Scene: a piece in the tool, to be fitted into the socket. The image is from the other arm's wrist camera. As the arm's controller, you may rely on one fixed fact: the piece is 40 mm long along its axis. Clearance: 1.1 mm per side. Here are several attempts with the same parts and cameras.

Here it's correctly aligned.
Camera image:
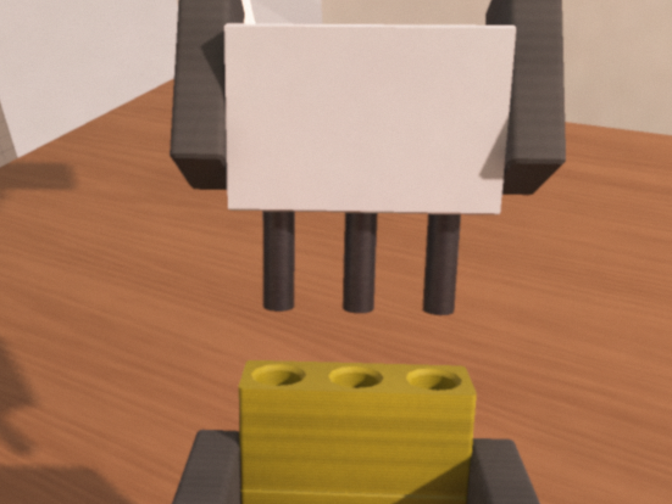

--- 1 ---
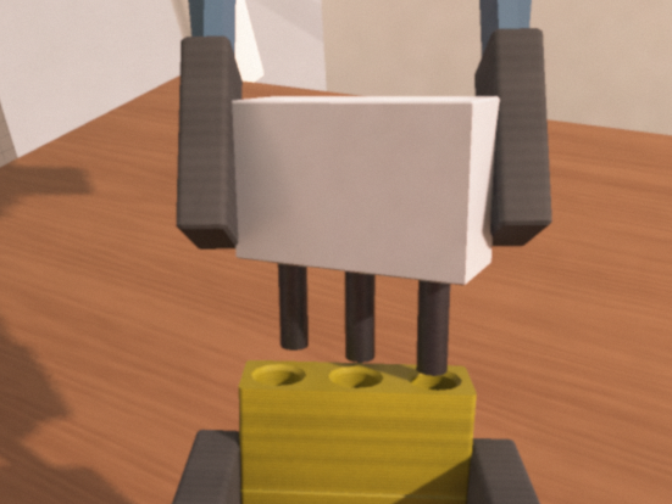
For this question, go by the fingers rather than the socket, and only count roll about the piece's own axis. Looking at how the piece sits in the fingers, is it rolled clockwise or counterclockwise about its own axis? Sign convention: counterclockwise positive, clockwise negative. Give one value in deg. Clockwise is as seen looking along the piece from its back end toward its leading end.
-26

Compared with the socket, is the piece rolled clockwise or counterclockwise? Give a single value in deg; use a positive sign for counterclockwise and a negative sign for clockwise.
-26

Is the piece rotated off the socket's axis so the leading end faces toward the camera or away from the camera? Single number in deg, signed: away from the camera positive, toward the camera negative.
0

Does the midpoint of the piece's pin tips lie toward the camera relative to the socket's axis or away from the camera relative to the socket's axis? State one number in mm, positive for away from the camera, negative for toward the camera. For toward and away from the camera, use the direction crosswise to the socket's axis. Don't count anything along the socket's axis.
4

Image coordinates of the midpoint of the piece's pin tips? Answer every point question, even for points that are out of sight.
[359, 357]

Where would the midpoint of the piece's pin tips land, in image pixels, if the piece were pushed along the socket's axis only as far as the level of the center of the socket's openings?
[359, 365]

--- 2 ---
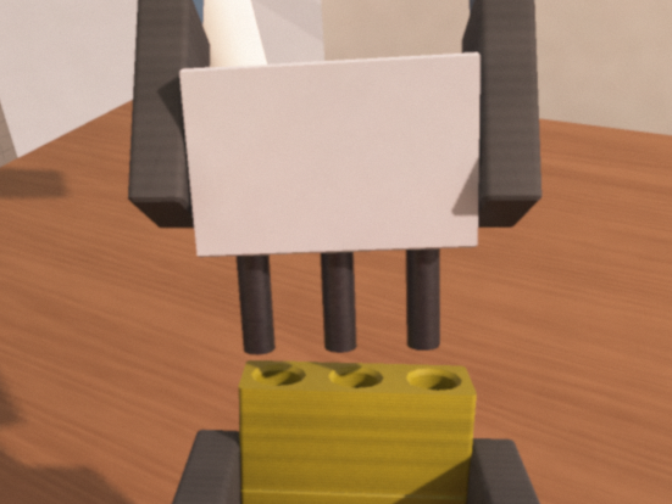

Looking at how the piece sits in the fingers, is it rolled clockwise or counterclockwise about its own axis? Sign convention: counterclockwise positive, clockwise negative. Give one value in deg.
0

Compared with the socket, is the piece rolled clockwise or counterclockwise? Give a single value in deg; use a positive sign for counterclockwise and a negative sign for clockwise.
-1

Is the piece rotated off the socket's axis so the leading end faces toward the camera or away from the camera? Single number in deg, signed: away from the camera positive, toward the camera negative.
0

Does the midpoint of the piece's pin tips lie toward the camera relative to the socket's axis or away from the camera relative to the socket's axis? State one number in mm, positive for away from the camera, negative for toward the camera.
-5

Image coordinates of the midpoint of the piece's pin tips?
[340, 346]

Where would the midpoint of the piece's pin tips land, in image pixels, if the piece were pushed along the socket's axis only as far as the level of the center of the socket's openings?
[339, 388]

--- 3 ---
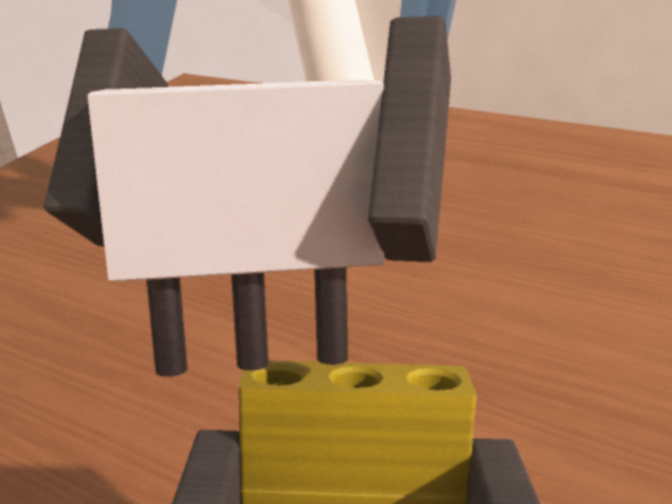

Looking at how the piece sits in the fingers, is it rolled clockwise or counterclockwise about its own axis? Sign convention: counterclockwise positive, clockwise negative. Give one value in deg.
22

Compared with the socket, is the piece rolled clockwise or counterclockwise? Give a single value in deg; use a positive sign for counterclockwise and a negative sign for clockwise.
9

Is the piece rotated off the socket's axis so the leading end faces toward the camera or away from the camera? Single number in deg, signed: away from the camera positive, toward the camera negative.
0

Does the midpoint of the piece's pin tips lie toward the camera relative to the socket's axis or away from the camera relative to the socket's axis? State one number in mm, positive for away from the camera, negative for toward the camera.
-4

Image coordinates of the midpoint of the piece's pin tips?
[252, 364]

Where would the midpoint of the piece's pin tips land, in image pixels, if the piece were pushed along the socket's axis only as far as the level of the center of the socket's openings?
[253, 385]

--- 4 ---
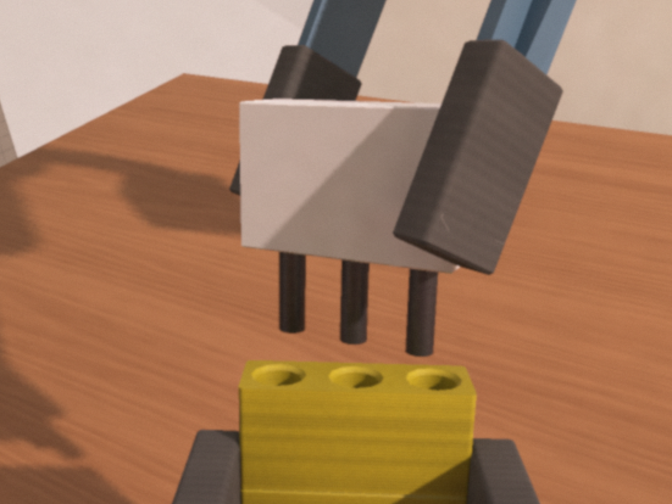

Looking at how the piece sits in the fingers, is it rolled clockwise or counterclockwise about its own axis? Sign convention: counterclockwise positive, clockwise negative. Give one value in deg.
28

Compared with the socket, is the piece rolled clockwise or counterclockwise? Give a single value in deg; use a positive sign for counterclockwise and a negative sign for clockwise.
-24

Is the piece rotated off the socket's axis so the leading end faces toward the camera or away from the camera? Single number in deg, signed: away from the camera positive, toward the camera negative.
0

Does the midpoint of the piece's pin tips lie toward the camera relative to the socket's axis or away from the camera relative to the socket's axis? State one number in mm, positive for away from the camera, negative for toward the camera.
15

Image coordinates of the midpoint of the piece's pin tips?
[353, 339]

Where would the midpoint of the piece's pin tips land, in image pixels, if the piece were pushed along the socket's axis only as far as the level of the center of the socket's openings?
[353, 341]

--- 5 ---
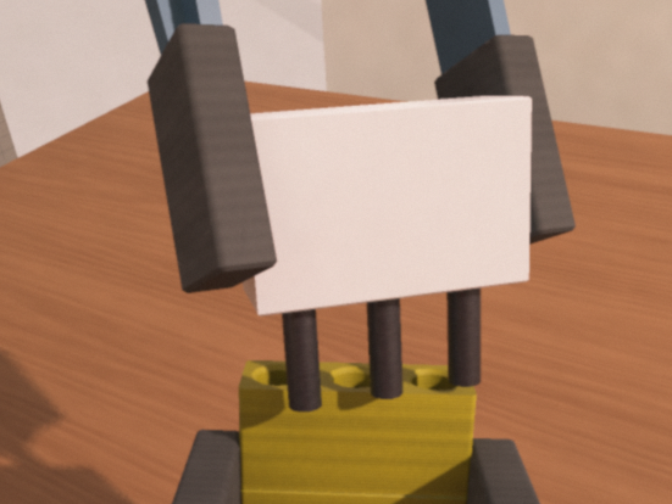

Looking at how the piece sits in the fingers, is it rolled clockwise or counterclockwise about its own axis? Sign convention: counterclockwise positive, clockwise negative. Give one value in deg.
-14

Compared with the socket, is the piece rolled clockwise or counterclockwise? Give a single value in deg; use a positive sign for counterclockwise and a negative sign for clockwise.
15

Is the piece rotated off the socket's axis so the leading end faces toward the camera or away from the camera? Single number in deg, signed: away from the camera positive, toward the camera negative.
-1

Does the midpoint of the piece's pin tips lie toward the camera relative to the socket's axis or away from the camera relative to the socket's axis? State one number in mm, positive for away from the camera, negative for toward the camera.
-8

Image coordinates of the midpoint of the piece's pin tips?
[386, 392]

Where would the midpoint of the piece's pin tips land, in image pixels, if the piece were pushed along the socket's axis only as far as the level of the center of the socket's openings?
[386, 400]

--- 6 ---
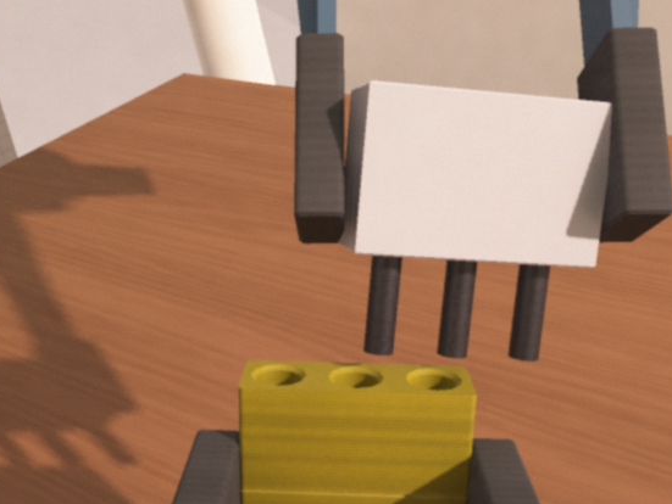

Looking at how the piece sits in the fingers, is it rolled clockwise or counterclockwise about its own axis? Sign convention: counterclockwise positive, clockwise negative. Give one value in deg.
11

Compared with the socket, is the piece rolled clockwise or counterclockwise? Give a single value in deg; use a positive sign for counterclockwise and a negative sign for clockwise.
10

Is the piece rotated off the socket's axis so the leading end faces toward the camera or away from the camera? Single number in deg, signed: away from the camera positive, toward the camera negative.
-8

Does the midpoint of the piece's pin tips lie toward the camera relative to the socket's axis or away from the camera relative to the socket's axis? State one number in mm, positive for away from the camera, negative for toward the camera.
6

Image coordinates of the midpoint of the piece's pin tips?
[451, 354]

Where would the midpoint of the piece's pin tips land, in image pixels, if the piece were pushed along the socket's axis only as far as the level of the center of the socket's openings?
[450, 368]

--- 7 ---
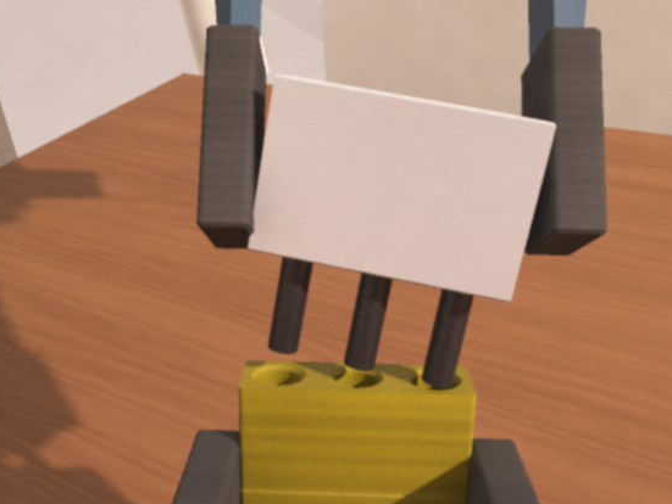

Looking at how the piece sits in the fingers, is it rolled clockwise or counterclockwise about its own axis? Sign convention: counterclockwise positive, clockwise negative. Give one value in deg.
-6

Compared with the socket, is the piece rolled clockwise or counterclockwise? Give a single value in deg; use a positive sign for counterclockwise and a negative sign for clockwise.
-6

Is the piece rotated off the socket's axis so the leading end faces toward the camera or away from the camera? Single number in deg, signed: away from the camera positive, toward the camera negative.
-1

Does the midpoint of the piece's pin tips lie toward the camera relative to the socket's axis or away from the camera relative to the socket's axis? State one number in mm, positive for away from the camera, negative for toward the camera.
-1

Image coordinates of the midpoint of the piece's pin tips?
[358, 364]

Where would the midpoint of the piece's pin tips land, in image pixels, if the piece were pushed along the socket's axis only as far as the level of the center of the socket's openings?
[358, 379]
